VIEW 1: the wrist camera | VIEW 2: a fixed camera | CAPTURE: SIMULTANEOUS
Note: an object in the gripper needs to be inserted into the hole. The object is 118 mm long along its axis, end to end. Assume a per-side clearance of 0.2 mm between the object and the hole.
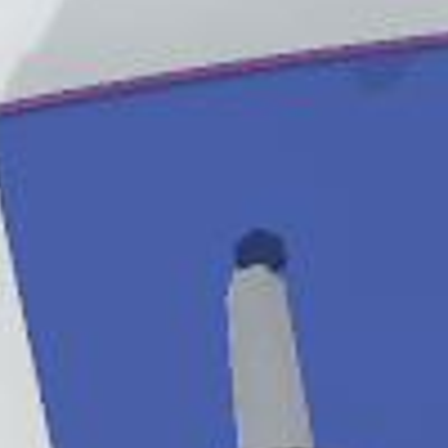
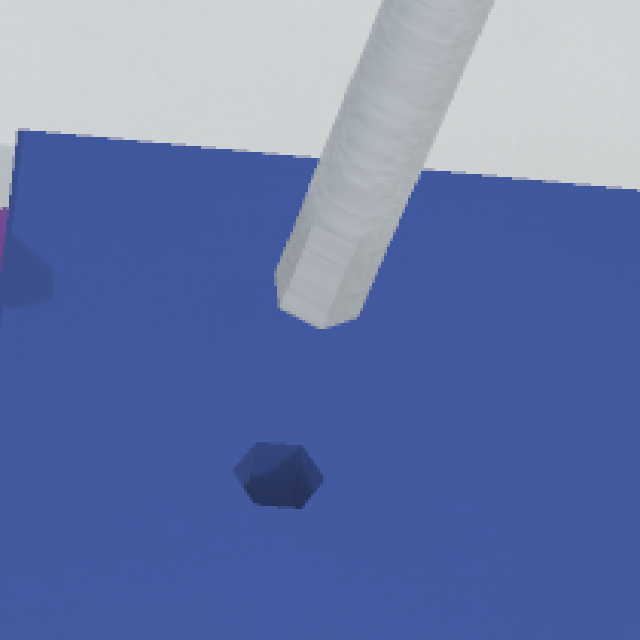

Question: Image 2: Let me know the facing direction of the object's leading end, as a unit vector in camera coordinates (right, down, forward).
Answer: [-0.25, 0.67, 0.70]

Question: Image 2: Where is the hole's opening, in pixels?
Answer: [278, 474]

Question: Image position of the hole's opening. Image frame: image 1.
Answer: [260, 255]

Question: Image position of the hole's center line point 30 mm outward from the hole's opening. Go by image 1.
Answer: [253, 304]

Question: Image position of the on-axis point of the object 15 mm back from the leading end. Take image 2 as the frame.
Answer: [374, 154]

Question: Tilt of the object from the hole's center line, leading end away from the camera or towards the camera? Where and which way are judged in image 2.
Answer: towards

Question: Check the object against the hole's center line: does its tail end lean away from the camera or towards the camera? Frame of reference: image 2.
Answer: away

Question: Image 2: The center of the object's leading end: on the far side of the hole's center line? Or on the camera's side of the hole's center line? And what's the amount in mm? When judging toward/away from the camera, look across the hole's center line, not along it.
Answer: 0 mm

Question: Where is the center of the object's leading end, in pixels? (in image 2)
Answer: [314, 299]

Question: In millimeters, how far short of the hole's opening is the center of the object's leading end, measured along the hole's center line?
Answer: 21 mm

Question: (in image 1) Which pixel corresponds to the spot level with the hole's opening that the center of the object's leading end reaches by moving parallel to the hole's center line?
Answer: [259, 256]

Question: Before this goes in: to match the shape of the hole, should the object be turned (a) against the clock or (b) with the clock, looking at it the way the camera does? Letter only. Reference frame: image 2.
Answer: a

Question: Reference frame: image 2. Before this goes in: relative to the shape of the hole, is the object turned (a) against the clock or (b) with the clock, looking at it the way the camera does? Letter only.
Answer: b

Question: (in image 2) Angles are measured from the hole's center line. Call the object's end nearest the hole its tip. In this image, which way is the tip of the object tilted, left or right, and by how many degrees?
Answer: Left, 8.5 degrees

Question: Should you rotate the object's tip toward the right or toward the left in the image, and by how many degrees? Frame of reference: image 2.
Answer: Toward the right, 8.5°

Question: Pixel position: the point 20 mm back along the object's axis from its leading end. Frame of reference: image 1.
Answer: [263, 353]

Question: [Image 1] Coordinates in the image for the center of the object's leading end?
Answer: [254, 289]

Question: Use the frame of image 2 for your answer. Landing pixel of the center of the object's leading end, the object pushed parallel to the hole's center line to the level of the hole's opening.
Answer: [280, 476]
